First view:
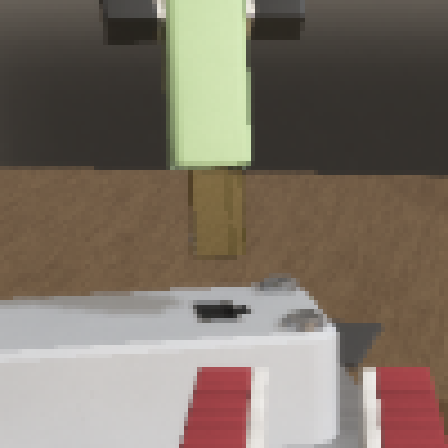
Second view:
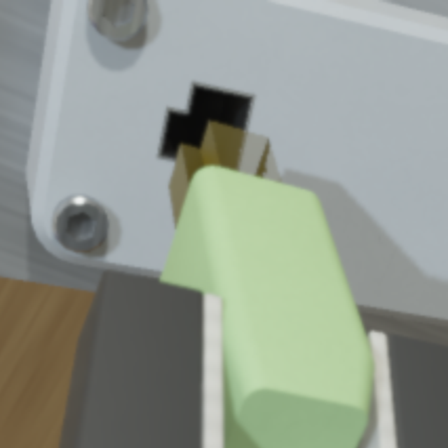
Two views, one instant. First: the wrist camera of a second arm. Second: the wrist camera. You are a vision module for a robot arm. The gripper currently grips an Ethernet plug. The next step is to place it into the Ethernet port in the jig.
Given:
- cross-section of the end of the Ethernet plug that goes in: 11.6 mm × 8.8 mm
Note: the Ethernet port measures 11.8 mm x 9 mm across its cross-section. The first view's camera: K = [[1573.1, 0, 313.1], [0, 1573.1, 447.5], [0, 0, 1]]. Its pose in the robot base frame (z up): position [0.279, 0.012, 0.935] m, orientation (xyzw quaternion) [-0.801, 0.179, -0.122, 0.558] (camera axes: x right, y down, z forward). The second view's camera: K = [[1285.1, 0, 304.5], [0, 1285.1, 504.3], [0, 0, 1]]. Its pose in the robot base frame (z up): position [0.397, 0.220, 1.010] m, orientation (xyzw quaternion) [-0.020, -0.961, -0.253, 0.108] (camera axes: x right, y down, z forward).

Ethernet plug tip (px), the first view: (213, 256)
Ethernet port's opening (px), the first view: (215, 311)
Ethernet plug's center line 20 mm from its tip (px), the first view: (207, 138)
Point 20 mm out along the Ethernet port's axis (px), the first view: (212, 196)
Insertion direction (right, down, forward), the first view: [0.01, 0.94, 0.35]
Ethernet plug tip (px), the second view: (222, 176)
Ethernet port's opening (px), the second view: (212, 142)
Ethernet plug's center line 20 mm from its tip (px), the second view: (244, 269)
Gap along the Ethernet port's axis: 9 mm
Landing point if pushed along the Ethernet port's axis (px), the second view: (209, 155)
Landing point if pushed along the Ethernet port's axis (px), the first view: (214, 309)
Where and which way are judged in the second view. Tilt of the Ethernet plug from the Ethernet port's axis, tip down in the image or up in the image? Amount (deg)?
11° up
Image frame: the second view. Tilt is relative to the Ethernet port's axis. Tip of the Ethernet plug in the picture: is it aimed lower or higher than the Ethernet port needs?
higher
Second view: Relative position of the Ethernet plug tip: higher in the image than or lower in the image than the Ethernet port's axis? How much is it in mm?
1 mm lower
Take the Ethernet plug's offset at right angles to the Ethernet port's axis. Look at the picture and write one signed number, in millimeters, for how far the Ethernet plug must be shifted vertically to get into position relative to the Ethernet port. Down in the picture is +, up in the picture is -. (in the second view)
-1 mm
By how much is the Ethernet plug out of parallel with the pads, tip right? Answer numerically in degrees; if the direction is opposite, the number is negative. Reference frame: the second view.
0
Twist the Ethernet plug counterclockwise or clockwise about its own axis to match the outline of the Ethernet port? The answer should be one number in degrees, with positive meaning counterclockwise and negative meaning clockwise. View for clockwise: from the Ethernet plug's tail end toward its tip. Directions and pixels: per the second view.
3
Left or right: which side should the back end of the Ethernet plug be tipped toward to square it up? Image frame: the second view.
Right
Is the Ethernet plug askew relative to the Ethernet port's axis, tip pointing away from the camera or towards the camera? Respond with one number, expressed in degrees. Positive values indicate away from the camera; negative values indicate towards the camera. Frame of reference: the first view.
-12
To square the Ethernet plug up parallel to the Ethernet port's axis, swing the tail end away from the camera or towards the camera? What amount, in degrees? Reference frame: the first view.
12° towards
